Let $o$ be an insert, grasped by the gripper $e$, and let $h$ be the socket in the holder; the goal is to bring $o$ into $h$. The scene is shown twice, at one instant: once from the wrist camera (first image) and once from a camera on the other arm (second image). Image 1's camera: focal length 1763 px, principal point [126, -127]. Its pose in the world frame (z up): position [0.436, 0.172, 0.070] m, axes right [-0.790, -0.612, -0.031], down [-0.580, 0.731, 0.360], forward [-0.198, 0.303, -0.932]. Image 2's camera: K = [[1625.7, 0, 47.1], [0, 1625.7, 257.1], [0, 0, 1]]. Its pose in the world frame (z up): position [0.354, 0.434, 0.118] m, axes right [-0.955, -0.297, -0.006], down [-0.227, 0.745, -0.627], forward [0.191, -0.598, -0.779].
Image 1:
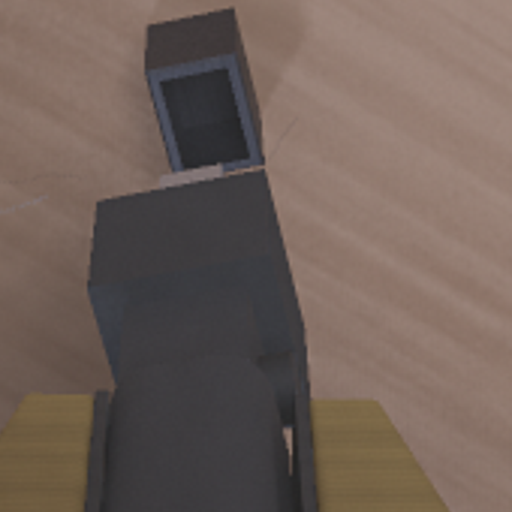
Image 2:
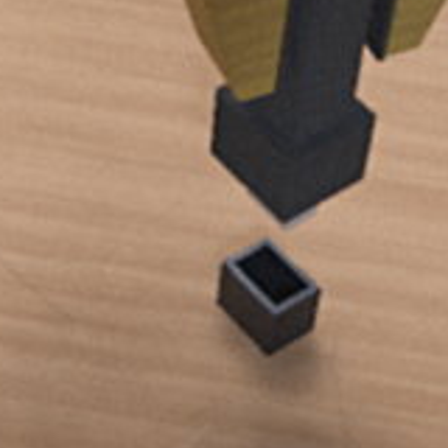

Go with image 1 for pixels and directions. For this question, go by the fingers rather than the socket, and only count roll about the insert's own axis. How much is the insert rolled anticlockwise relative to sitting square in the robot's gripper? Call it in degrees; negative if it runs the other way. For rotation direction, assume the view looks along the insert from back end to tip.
13
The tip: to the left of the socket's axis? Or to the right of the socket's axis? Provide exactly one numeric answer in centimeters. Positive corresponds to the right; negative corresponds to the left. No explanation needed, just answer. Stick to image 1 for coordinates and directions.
-0.06
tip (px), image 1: [202, 210]
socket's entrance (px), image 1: [205, 120]
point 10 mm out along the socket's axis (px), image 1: [206, 164]
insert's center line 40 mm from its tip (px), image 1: [201, 464]
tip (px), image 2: [280, 205]
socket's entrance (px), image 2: [271, 274]
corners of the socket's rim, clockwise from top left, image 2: [232, 262], [267, 243], [311, 286], [275, 307]
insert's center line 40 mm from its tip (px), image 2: [305, 33]
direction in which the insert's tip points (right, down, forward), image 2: [0.02, 0.62, 0.78]
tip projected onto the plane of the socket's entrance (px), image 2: [268, 276]
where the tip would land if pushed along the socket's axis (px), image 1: [200, 121]
